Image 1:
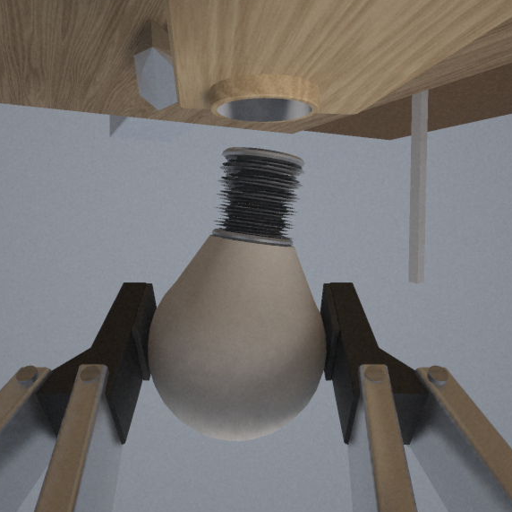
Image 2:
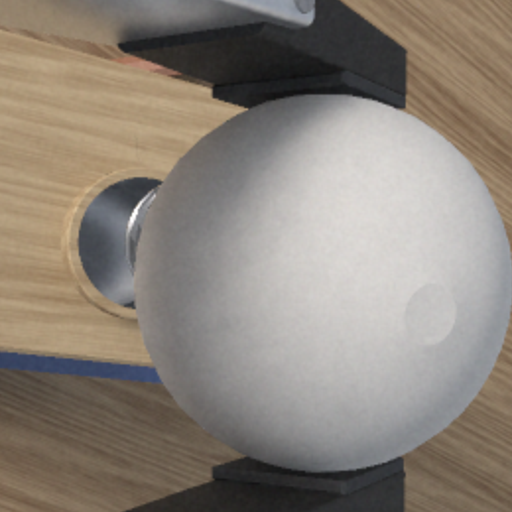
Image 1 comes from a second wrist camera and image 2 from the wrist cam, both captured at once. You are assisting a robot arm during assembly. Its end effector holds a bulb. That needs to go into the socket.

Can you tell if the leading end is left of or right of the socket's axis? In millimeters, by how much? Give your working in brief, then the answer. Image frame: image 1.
Leading end at (264, 155), socket at (264, 111)
Gap along the axis ≈ 12.3 mm
Pushed straight in, it lands at (264, 114)
Its miss has a component of 0.3 px left
Scale that way ≈ 3.37 px/mm
Offset = 0.3 / 3.37 = 0.1 mm
So: 0.1 mm left
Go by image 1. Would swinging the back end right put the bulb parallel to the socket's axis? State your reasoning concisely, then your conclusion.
Leading end at (264, 155)
50 mm back along its center line: (241, 317)
If it were straight, that would be at (263, 319)
The difference has a component of 22.5 px left
At about 3.24 px/mm, that's 22.5 / 3.24 = 6.9 mm
Its back end leans asin(6.9 / 50) = 8° that way, so its leading end points right
So: yes
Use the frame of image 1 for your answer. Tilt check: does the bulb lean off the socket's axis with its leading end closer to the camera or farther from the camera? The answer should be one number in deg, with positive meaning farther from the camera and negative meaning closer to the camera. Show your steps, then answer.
Leading end at (264, 155)
50 mm back along its center line: (241, 317)
If it were straight, that would be at (263, 319)
The difference has a component of 0.5 px closer to the camera
At about 0.79 px/mm, that's 0.5 / 0.79 = 0.6 mm
Its back end leans asin(0.6 / 50) = 1° that way, so its leading end points farther from the camera
So: 1
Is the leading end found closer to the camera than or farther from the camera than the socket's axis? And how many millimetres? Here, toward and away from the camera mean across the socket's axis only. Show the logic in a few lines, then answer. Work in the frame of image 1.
Image 1: leading end at (264, 155), socket at (264, 111)
Image 2: leading end at (185, 242), socket at (145, 243)
Let g be the gap along the axis, d the offset away from image 1's camera, and s the offset to the right in image 1
s ≈ -0.1 mm
In image 1 it looks 12.9 mm out along the axis: 0.97 g + 0.24 d = 12.9
In image 2 it looks 7.8 mm out along the axis: 0.32 g + 0.94 d + 0.1 s = 7.8
Solving: g = 12.3 mm, d = 4.1 mm
So: 4.1 mm farther
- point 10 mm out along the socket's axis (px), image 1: (264, 145)
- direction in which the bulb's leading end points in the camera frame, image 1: [0.14, -0.99, -0.04]
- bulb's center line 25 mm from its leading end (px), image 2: (235, 256)
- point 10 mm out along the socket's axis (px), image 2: (161, 242)
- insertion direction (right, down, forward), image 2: [-0.53, -0.02, 0.85]
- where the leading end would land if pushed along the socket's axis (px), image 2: (164, 244)
